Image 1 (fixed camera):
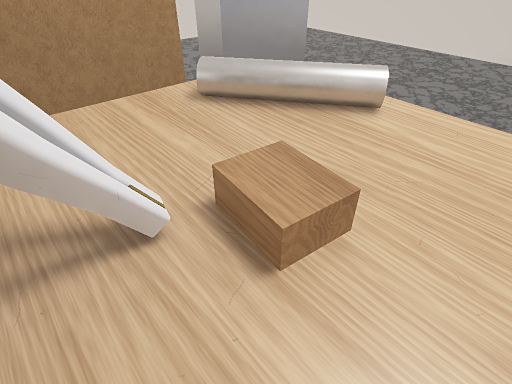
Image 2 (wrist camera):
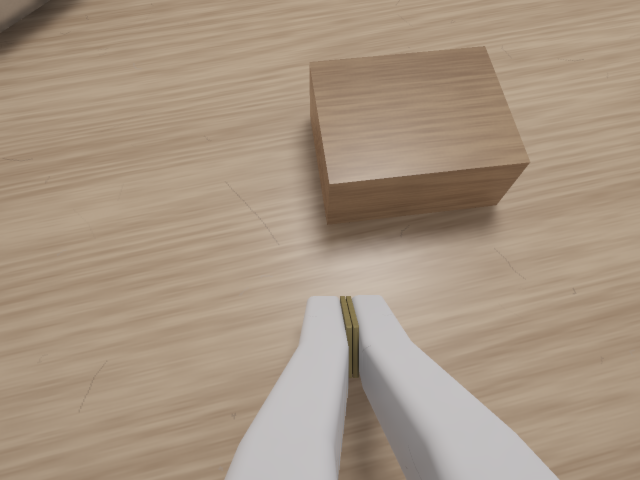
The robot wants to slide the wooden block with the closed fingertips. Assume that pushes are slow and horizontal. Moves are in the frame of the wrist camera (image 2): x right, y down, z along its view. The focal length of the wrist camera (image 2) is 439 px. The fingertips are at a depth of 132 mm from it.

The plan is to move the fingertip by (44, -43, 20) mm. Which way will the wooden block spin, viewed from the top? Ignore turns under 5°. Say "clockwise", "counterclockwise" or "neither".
counterclockwise

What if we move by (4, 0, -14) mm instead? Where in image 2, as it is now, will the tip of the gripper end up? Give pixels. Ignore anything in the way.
(365, 327)
